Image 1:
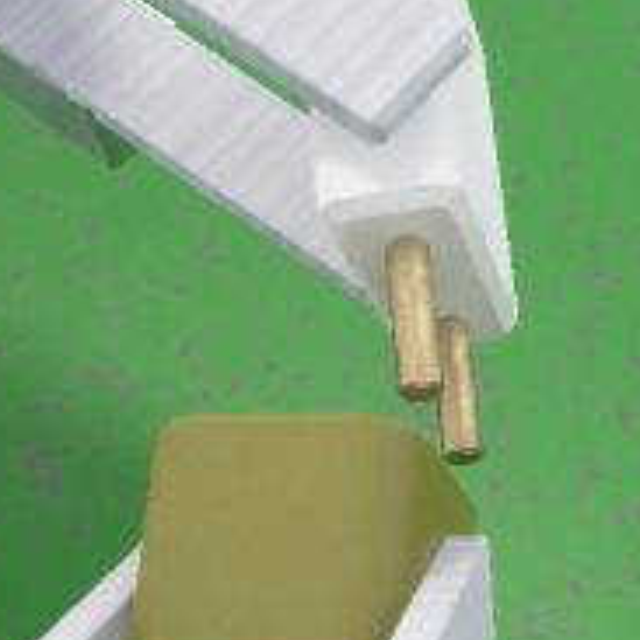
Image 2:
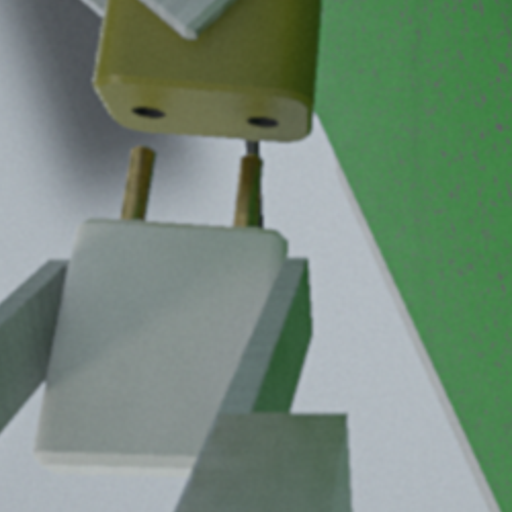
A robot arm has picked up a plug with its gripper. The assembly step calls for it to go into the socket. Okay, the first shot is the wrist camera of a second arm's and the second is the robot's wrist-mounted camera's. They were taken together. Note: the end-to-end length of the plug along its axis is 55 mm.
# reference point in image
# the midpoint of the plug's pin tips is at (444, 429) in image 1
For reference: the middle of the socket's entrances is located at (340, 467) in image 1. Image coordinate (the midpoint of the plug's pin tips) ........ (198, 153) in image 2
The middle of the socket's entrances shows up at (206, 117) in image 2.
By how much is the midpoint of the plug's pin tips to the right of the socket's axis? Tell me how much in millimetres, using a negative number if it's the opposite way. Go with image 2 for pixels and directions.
-0.6

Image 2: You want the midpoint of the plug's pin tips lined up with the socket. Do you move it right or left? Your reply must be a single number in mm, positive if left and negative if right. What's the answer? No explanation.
-0.6

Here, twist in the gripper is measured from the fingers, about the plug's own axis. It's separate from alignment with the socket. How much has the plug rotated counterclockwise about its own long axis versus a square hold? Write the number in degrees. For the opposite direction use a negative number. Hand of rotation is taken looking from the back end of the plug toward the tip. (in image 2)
-10

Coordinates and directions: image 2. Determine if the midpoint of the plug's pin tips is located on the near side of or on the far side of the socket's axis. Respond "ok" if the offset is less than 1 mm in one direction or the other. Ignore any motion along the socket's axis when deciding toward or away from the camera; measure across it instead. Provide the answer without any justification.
far side

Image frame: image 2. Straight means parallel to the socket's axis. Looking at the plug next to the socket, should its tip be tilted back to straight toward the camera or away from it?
Its tip should be tilted back toward the camera.

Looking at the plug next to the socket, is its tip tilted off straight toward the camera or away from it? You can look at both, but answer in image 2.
Its tip is tilted off away from the camera.

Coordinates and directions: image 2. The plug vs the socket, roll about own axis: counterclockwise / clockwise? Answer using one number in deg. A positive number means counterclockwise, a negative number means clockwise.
0
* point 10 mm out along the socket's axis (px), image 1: (349, 374)
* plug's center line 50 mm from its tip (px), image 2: (159, 440)
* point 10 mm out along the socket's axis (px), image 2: (199, 174)
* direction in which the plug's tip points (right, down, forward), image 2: [0.01, -0.90, 0.44]
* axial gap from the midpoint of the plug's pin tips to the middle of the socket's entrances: 3.2 mm
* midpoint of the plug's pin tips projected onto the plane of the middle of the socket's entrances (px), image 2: (200, 136)
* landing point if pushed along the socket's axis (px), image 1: (441, 460)

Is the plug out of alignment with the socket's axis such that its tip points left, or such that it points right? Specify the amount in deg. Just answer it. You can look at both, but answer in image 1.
right, 9 degrees
